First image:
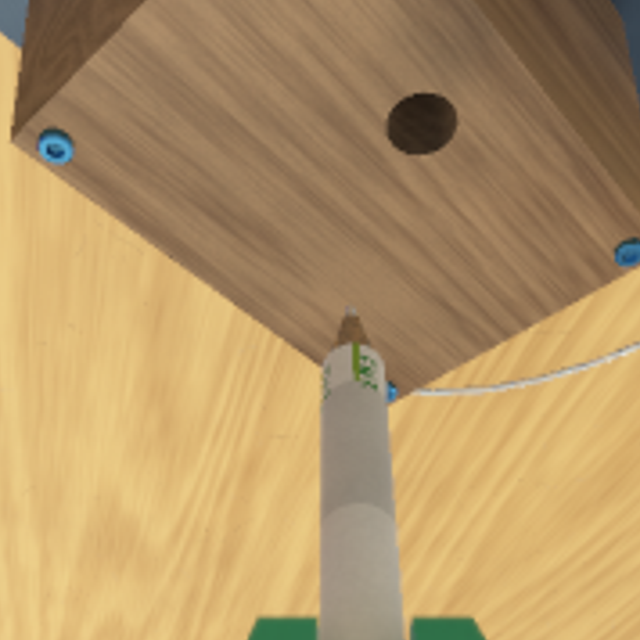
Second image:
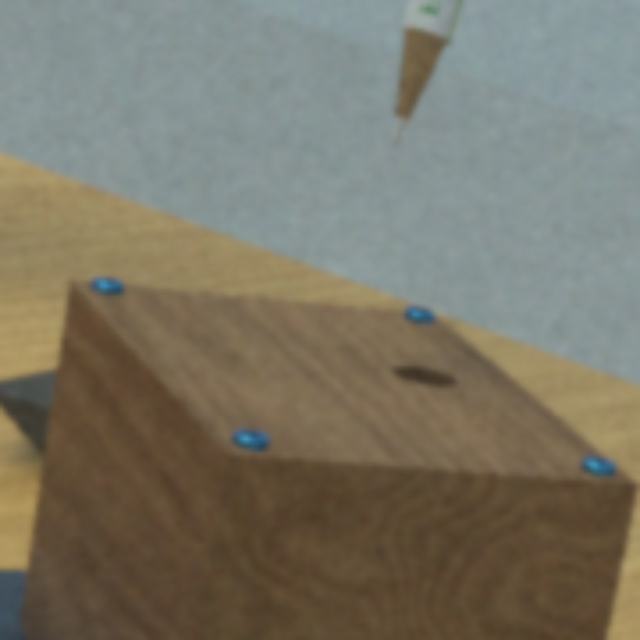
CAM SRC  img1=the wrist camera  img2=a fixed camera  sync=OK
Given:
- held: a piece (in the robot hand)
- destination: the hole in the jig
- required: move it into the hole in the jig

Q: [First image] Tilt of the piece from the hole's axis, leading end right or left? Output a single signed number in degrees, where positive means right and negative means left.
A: -1
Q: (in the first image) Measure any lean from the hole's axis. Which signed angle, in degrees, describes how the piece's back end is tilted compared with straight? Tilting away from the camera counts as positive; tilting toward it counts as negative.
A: -22°
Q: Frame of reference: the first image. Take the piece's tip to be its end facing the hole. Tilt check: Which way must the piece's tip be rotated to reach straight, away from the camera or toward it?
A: The tip must be rotated 22° toward the camera.
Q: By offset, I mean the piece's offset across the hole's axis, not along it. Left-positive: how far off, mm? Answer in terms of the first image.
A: 13.2 mm
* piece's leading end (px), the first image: [350, 306]
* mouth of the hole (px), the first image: [421, 125]
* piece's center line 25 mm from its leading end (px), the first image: [353, 390]
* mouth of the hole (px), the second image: [424, 376]
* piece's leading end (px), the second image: [393, 146]
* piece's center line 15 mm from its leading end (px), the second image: [417, 64]
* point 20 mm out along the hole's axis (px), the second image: [445, 267]
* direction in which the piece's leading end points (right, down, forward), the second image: [-0.28, 0.96, -0.03]
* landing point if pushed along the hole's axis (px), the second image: [355, 357]
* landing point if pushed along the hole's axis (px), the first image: [343, 129]
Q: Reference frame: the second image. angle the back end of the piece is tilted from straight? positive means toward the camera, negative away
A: -21°
